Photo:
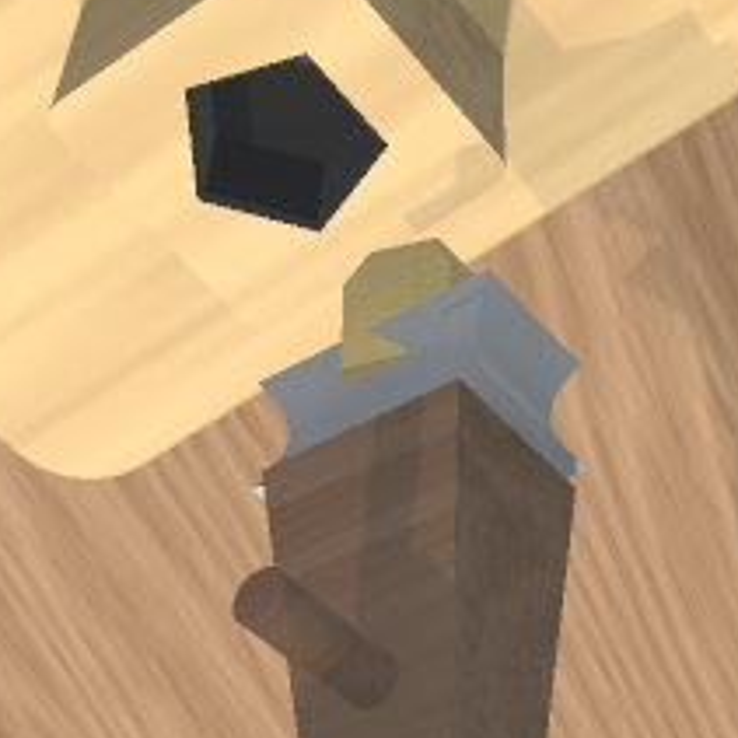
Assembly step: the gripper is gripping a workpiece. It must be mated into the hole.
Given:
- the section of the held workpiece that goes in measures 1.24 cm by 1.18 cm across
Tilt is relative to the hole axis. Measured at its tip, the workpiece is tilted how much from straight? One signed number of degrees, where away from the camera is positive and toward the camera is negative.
-12°
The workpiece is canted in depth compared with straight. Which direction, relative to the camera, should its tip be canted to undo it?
Away from the camera
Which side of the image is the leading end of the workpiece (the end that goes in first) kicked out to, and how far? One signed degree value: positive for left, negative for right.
3°
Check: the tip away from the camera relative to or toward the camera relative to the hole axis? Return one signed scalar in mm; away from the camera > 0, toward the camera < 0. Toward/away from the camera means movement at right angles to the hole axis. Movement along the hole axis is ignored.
0
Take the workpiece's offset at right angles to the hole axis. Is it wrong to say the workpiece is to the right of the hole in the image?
No
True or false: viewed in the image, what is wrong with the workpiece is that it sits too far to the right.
True
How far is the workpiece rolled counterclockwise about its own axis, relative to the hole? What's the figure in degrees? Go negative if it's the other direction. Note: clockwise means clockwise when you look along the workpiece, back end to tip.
-2
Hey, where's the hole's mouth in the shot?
[279, 145]
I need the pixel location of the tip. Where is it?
[418, 276]
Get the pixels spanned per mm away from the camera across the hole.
11.3
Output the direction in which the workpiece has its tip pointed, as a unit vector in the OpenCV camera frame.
[-0.07, -0.78, 0.63]
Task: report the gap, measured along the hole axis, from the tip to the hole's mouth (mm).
16 mm
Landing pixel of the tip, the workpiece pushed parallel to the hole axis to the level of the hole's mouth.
[424, 163]
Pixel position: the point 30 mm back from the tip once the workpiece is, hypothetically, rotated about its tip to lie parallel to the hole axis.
[405, 551]
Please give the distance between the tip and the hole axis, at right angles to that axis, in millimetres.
11 mm
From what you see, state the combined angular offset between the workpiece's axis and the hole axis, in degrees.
12°
